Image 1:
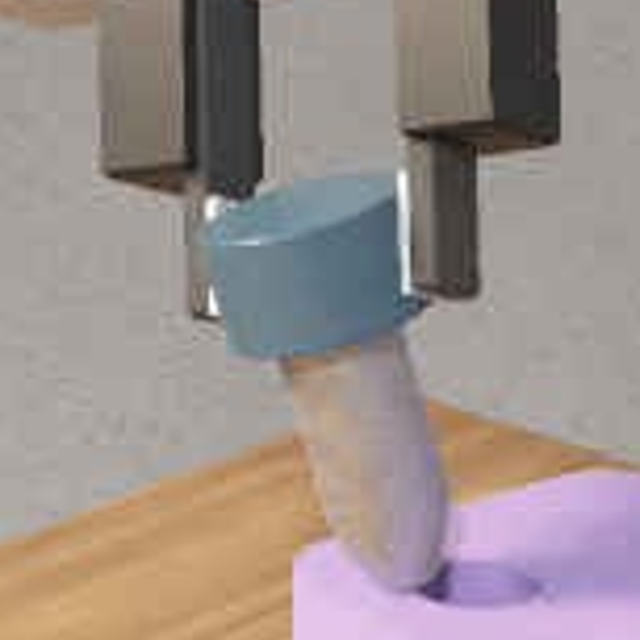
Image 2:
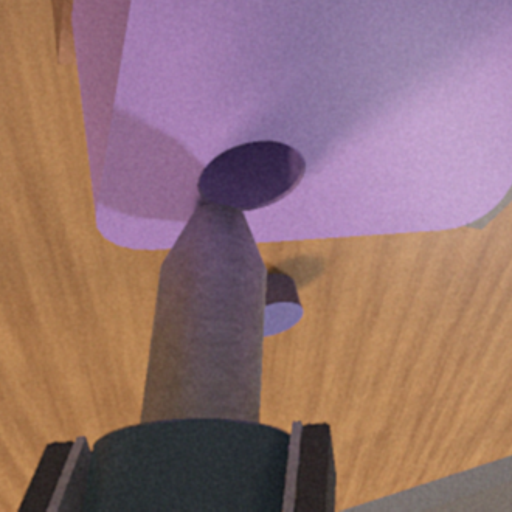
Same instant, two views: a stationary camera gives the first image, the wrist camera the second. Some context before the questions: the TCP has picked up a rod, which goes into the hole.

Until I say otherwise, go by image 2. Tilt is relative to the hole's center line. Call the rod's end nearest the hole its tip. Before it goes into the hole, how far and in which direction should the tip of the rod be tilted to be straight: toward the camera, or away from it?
5.8° away from the camera
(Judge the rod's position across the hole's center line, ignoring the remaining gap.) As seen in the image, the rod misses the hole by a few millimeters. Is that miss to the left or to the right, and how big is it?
To the left, 7.2 mm
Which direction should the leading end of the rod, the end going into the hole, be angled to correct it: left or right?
left
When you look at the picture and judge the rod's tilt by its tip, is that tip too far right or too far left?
The tip is too far right.
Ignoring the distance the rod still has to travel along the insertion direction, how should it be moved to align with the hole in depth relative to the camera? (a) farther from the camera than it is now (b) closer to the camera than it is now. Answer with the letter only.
b
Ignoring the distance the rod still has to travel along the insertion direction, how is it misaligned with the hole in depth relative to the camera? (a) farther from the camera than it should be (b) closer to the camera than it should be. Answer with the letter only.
a
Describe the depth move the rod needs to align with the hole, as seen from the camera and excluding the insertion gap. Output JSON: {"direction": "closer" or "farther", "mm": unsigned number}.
{"direction": "closer", "mm": 6.5}
